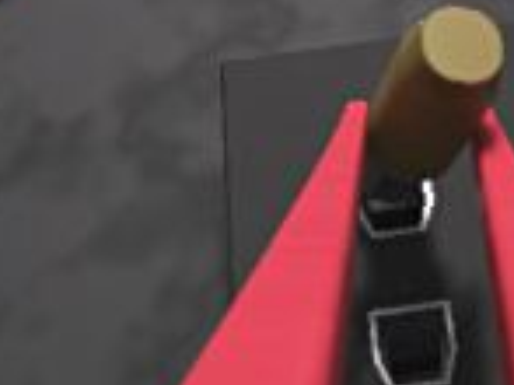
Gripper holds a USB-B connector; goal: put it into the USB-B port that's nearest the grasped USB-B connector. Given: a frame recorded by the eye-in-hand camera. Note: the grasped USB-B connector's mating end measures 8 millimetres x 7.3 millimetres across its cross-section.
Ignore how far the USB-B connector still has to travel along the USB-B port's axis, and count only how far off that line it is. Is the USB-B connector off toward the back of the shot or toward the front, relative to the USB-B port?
Toward the back
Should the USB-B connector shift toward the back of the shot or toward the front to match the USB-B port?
Toward the front
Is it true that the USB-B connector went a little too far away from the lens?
Yes
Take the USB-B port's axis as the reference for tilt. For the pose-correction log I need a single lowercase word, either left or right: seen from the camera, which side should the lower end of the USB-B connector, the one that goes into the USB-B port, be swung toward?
right
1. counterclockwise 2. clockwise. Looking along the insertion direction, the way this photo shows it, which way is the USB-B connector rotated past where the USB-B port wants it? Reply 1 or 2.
2
